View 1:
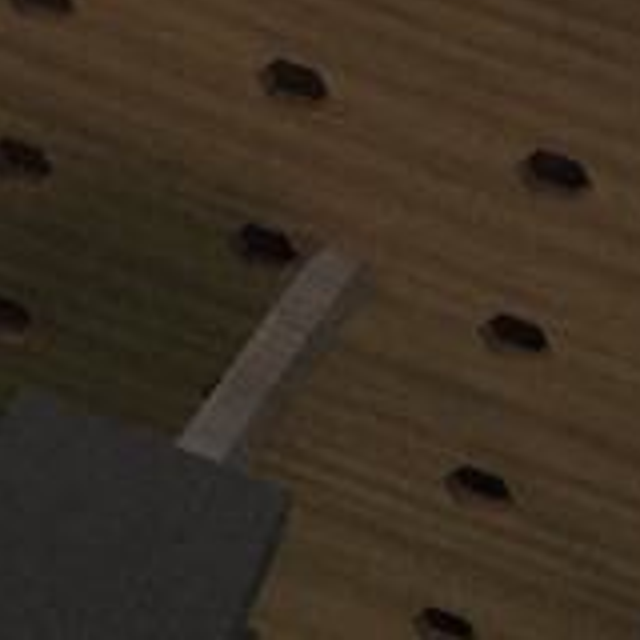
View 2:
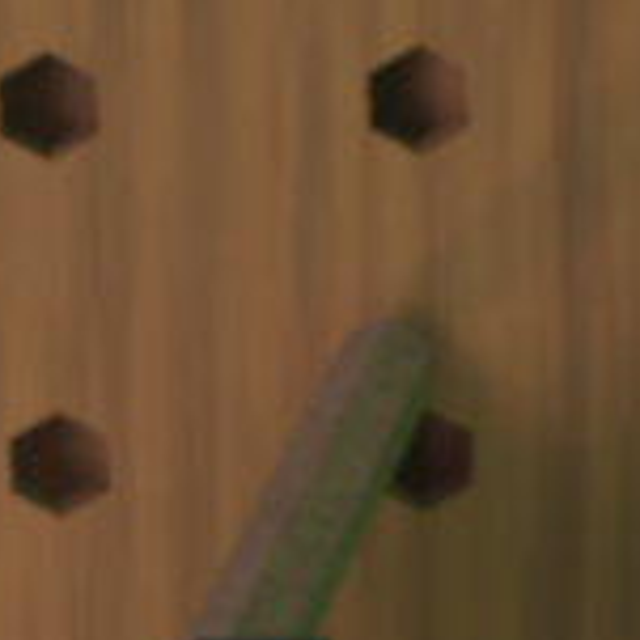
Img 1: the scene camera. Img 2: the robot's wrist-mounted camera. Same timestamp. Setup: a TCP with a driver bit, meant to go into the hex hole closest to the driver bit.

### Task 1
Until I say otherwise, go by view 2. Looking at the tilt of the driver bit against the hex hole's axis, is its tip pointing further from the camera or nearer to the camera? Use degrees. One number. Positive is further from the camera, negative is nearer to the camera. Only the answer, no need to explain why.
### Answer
-3
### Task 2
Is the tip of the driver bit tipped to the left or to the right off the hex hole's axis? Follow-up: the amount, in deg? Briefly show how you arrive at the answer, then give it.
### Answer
Tip at [391, 357]
20 mm back along its center line: [270, 600]
If it were straight, that would be at [421, 574]
The difference has a component of 153.8 px to the left
At about 24.59 px/mm, that's 153.8 / 24.59 = 6.3 mm
Its tail end leans asin(6.3 / 20) = 18° that way, so its tip points to the right
Answer: right, 18°
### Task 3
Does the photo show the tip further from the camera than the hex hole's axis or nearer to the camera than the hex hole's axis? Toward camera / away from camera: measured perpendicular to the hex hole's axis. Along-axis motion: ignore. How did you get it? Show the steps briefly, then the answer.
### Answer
View 2: tip at [391, 357], hex hole at [423, 459]
View 1: tip at [340, 273], hex hole at [264, 251]
Let g be the gap along the axis, d the offset away from view 2's camera, and s the offset to the right in view 2
s ≈ -0.8 mm
In view 2 it looks -4.6 mm out along the axis: 0.45 g + 0.89 d = -4.6
In view 1 it looks -0.8 mm out along the axis: 0.79 g + 0.17 d + 0.59 s = -0.8
Solving: g = 0.8 mm, d = -5.6 mm
Answer: nearer
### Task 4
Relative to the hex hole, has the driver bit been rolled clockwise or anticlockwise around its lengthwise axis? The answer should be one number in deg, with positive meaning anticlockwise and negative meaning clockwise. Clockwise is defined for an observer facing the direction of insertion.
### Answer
-2
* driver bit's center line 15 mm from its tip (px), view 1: [259, 387]
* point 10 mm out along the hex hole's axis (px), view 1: [214, 363]
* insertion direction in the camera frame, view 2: [0.02, -0.19, 0.98]
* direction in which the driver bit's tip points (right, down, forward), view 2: [0.33, -0.26, 0.91]
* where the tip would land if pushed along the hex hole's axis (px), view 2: [390, 350]
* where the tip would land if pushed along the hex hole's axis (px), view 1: [343, 265]
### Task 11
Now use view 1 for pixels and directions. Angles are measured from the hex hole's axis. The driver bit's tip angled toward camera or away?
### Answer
away
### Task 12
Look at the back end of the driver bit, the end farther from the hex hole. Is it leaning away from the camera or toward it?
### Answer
Toward it
